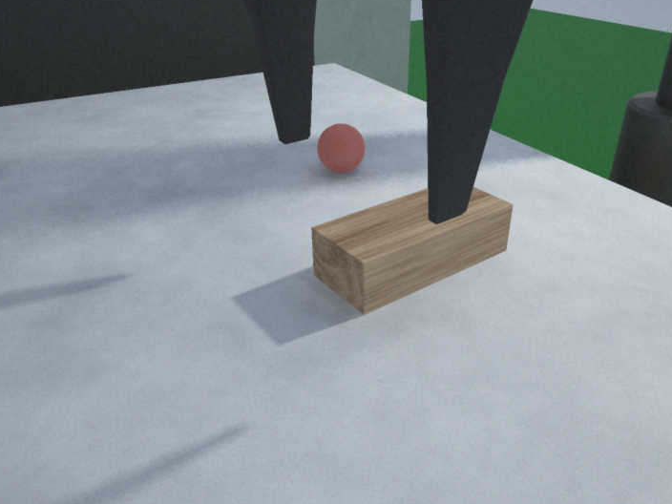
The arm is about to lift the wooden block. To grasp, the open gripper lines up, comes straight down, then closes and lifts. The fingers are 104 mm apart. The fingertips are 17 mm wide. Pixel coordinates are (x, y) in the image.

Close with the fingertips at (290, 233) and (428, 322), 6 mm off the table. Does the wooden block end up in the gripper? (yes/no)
yes
